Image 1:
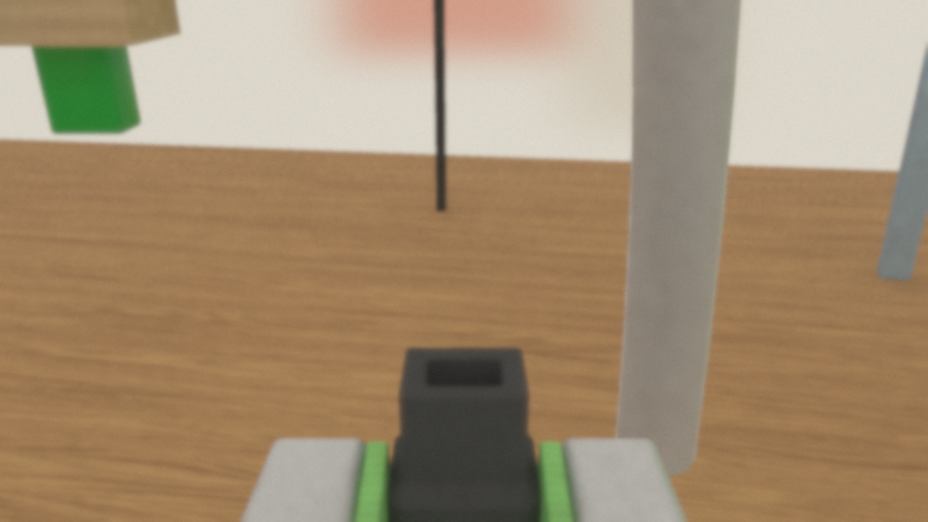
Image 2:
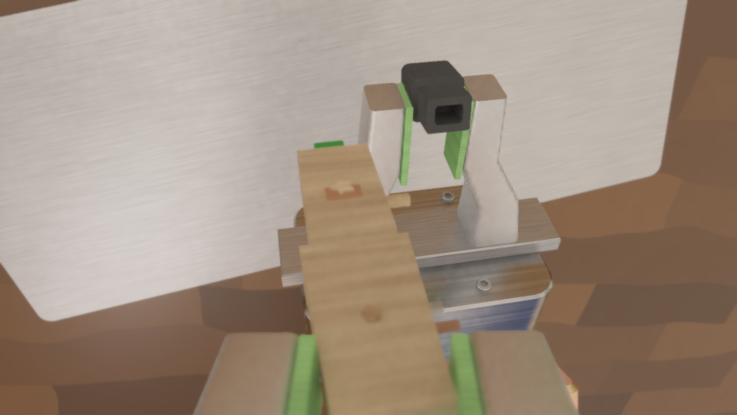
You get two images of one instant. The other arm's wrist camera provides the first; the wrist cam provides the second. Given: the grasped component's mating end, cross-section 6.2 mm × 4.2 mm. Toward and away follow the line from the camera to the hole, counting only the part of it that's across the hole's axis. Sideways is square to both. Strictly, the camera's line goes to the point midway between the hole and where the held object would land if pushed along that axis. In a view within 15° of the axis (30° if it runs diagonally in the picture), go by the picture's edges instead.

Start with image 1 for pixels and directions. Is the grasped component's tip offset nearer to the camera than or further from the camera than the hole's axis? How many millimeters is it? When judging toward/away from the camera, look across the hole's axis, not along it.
further, 13.3 mm

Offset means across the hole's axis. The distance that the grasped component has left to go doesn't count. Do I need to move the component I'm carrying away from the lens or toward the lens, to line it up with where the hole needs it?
I need to move it toward the lens.

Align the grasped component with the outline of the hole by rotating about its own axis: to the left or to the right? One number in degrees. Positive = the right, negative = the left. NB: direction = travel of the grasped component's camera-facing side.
0

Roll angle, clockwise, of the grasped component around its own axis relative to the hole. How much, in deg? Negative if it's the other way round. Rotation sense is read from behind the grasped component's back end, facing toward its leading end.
0

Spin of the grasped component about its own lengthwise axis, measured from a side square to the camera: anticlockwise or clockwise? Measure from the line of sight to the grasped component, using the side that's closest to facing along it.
clockwise

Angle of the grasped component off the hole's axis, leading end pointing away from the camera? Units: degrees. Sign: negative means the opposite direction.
3

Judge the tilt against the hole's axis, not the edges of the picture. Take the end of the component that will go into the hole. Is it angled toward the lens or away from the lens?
Away from the lens

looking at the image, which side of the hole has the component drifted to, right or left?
left

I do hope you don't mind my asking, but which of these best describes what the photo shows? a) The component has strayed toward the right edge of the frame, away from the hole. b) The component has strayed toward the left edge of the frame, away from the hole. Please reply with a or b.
b

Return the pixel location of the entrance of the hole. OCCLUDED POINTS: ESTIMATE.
[464, 371]

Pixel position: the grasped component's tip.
[98, 129]

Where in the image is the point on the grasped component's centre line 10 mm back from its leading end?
[72, 8]

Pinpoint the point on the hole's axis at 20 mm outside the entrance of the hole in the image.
[464, 156]

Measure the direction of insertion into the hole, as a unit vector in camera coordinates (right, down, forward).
[0.00, 0.94, 0.35]

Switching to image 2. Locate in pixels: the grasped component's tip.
[328, 150]

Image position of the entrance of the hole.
[449, 115]

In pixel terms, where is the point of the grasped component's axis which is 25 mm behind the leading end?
[346, 224]

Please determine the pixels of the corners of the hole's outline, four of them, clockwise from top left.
[435, 106], [463, 104], [462, 123], [434, 125]

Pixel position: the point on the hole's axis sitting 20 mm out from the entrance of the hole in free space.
[476, 152]

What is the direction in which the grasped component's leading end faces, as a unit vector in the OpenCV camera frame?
[-0.18, -0.58, 0.79]

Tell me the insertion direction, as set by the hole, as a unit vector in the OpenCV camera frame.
[-0.18, -0.54, 0.82]

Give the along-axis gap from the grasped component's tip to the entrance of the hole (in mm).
21.4 mm

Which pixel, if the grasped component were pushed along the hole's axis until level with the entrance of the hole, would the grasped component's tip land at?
[318, 108]

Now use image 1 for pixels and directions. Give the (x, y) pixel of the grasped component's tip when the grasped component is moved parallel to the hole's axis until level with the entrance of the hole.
[137, 346]

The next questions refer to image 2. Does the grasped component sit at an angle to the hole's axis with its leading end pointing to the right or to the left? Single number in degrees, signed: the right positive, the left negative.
1

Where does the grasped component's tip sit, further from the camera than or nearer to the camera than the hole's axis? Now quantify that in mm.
nearer, 17.8 mm

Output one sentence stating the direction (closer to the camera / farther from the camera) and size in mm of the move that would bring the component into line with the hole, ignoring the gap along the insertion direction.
Move it 17.8 mm farther from the camera.
